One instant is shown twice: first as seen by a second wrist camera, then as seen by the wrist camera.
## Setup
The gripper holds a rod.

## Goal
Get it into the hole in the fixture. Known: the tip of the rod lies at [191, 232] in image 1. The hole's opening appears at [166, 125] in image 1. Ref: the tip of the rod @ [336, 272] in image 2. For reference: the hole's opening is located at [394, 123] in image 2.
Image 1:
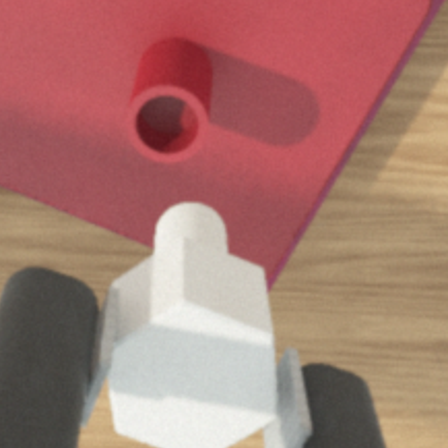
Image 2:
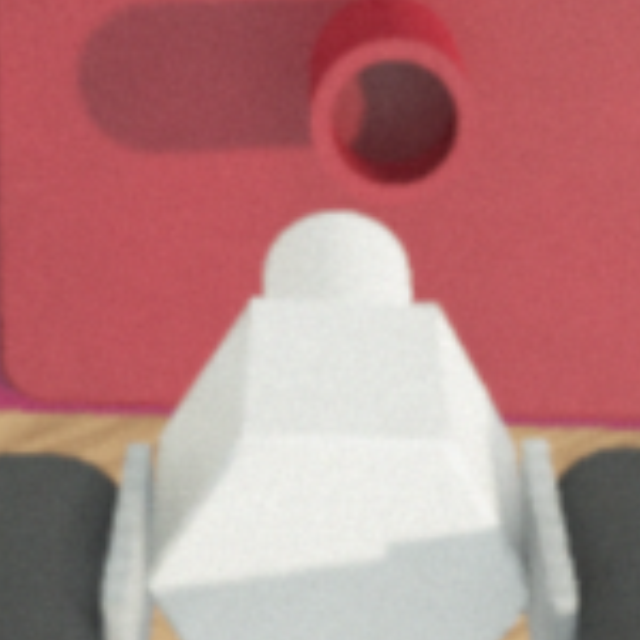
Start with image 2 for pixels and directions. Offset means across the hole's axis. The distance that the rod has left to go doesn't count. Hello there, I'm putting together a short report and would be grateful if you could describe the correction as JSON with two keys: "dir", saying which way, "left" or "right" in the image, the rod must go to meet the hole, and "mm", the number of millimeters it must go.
{"dir": "right", "mm": 7}
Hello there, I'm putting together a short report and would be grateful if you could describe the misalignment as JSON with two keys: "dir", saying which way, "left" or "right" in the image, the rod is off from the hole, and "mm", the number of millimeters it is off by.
{"dir": "left", "mm": 7}
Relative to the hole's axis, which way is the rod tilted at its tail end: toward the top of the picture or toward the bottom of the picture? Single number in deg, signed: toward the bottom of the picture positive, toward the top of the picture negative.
7
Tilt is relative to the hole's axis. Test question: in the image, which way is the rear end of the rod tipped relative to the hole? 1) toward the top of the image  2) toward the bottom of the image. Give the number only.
2
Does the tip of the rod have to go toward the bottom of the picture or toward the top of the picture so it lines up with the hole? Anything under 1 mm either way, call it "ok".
up
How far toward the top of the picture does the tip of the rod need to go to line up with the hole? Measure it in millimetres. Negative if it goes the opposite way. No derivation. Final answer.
3
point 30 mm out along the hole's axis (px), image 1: [155, 192]
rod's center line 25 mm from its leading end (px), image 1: [191, 296]
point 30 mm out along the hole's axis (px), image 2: [408, 195]
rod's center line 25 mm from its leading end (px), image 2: [337, 406]
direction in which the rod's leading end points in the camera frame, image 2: [-0.03, -0.50, 0.87]
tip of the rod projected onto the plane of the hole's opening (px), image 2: [329, 151]
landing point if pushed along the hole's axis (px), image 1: [202, 125]
